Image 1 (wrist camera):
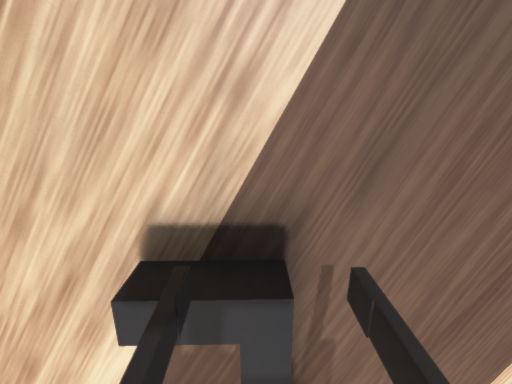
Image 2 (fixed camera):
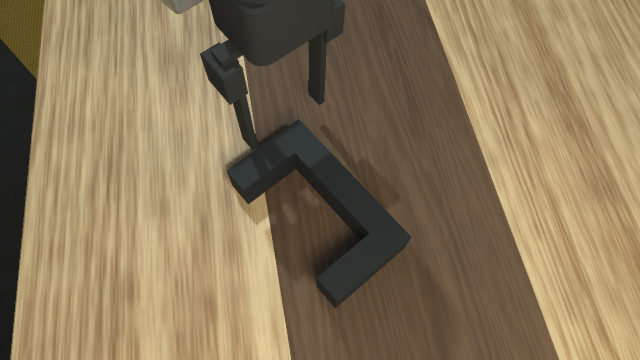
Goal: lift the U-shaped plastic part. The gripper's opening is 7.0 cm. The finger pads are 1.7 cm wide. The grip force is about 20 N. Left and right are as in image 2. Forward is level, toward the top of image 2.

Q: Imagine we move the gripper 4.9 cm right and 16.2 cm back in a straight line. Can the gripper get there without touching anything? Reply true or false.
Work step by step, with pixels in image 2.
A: Path of the gripper's tip: (284, 119) to (340, 298)
Height above the table: 3.4 cm to 3.4 cm
After 0.1 cm, a finger hits the U-shaped plastic part at (258, 148).
Answer: false
